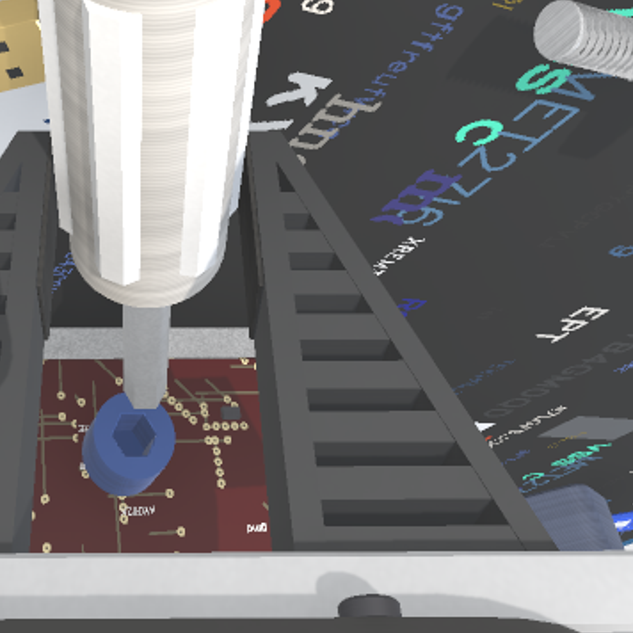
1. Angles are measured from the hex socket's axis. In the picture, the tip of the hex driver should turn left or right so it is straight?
left

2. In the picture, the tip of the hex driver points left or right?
right

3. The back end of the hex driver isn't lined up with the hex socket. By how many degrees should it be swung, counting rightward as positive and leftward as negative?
+14°

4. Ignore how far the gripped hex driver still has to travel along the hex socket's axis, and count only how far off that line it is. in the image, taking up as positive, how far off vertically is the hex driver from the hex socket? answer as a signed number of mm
+4.0 mm

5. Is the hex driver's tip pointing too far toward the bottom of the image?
Yes

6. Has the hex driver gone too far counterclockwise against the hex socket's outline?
No
